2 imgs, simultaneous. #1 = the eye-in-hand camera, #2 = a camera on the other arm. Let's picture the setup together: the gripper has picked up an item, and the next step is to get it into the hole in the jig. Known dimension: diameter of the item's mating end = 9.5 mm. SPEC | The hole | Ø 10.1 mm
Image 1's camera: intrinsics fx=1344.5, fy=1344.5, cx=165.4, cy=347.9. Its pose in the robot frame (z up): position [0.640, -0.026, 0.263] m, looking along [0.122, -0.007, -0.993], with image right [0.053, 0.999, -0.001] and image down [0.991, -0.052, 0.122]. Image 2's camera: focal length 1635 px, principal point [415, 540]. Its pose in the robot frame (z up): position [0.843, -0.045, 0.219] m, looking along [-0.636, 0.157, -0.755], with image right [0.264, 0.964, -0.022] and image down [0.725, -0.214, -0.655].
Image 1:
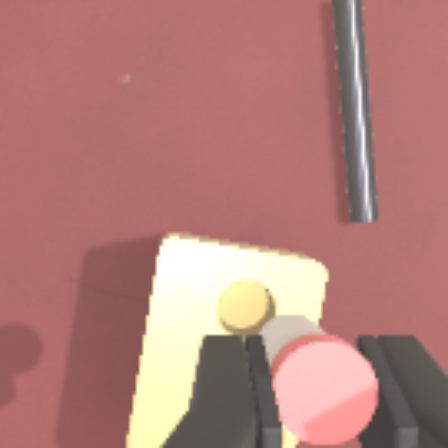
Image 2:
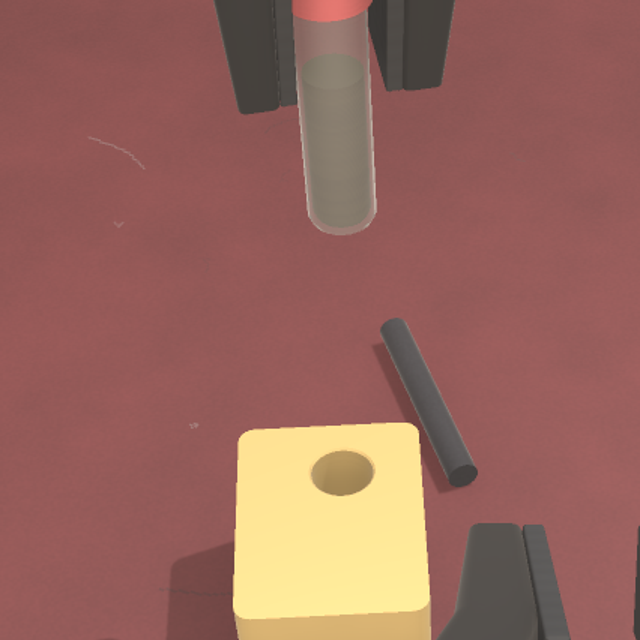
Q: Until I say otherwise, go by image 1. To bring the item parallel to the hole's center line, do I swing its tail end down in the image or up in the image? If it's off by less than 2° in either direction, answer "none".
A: none
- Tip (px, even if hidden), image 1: [290, 346]
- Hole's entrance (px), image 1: [247, 310]
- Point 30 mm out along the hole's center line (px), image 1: [258, 328]
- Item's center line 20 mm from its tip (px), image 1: [304, 366]
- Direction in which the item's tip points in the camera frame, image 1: [0.00, -0.12, 0.99]
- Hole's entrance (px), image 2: [342, 471]
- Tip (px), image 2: [342, 215]
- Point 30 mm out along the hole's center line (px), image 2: [330, 333]
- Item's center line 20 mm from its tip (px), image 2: [334, 92]
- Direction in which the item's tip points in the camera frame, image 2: [0.02, 0.65, 0.76]
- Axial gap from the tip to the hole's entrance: 51.4 mm
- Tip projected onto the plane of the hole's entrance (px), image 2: [360, 469]
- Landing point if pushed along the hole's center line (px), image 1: [263, 311]

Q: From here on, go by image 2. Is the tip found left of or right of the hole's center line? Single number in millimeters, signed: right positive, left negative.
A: 2.9

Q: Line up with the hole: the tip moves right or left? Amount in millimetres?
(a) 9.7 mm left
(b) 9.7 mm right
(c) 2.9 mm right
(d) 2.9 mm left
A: d
